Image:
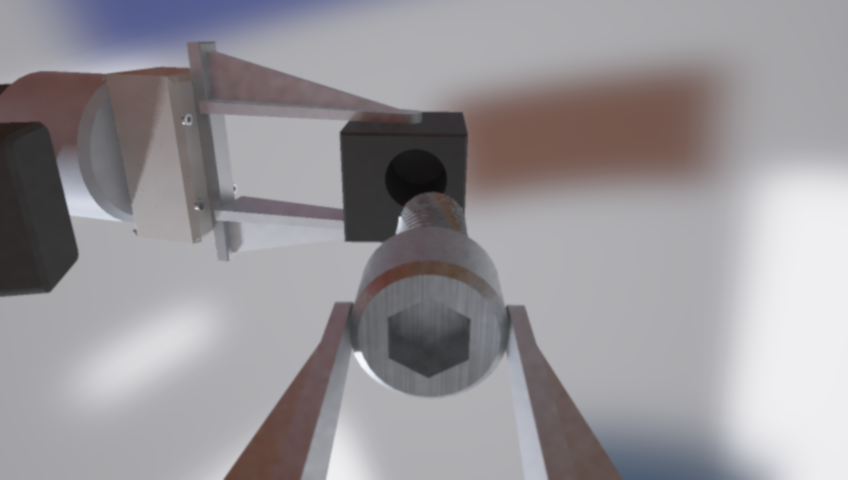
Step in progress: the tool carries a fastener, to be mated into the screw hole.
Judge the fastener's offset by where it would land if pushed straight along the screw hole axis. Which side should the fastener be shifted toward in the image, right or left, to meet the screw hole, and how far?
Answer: Left, 6.0 mm
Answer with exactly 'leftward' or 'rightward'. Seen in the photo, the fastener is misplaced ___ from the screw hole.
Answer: rightward
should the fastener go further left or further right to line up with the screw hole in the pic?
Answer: further left
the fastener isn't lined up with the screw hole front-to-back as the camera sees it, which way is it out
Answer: back, away from the camera
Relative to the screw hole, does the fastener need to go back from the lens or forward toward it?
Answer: Forward toward the lens, 5.3 mm.
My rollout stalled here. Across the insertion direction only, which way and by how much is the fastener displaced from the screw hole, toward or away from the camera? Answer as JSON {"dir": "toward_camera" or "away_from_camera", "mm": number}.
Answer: {"dir": "away_from_camera", "mm": 5.3}
